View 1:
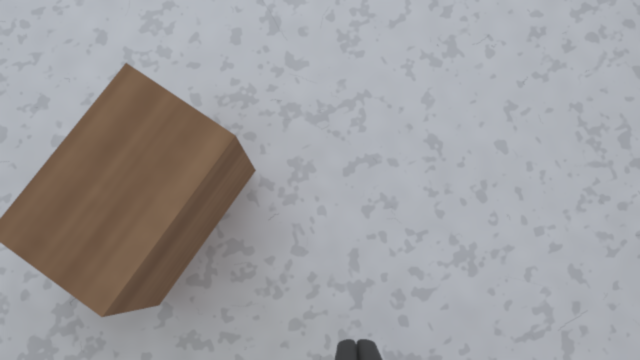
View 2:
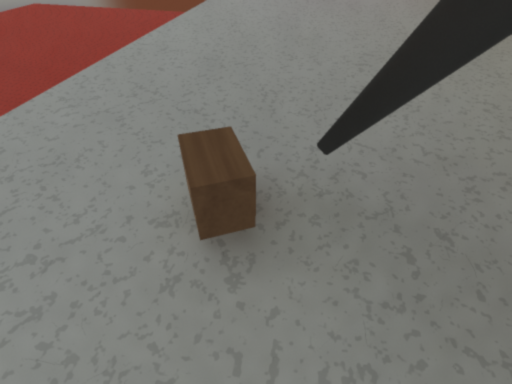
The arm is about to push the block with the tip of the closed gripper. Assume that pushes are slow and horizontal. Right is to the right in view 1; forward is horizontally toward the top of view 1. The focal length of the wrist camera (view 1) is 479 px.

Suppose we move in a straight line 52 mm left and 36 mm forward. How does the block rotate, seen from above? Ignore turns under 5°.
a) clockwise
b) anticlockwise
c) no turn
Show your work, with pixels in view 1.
The push goes from (355, 352) to (155, 208).
In view 1, it goes mostly left.
The center of mass is at (144, 196). Projected to the push's height, it's at (130, 190).
The push's line passes through the center of mass.
Pushing left, through the center of mass, slides it with almost no turn.
Answer: c
